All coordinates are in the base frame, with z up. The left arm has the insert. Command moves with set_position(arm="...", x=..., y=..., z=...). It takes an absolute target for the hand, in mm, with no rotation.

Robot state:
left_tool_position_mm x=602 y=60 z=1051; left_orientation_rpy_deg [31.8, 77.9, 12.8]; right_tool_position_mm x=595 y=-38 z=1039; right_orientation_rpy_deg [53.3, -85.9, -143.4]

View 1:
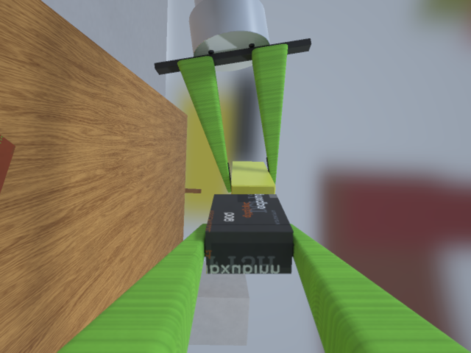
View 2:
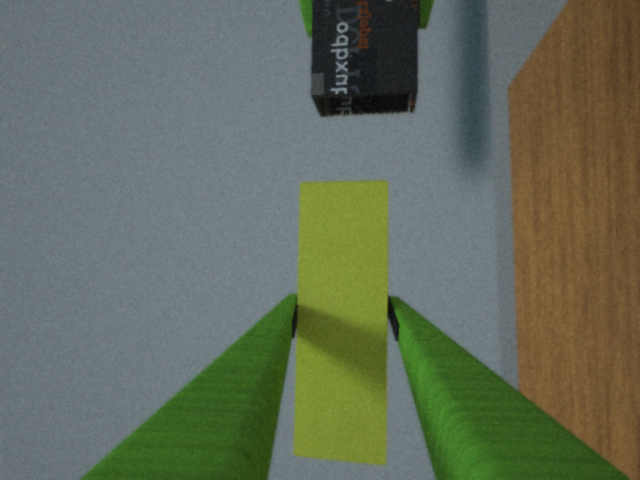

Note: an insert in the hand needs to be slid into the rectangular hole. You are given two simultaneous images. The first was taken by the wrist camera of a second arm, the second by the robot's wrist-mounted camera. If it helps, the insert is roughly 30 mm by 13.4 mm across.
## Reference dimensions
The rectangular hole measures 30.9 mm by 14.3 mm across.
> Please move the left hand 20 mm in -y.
set_position(arm="left", x=602, y=40, z=1051)
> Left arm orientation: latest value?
[31.8, 77.9, 12.8]
